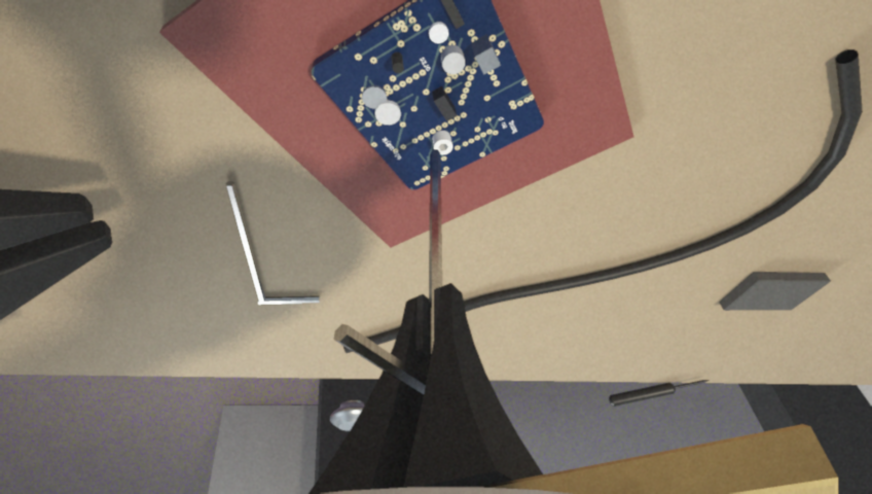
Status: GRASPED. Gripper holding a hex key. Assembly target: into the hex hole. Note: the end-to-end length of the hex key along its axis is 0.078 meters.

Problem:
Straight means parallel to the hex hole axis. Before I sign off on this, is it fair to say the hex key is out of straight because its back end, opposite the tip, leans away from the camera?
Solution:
No
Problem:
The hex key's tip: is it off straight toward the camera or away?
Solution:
Away, by 4°.
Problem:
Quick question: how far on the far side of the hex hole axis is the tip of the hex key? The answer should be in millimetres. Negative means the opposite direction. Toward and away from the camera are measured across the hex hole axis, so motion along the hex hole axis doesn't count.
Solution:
-7.4
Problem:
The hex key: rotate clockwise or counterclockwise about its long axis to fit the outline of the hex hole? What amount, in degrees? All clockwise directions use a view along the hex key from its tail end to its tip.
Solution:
Hard to tell from this view: somewhere between 17° clockwise and 15° counterclockwise. I'd look again from closer, or from another side.
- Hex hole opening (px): (443, 147)
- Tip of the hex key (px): (435, 152)
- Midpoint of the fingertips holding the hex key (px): (433, 295)
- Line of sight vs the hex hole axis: 39°
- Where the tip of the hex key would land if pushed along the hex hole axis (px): (431, 130)
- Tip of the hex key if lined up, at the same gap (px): (447, 169)
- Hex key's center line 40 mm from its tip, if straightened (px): (453, 256)
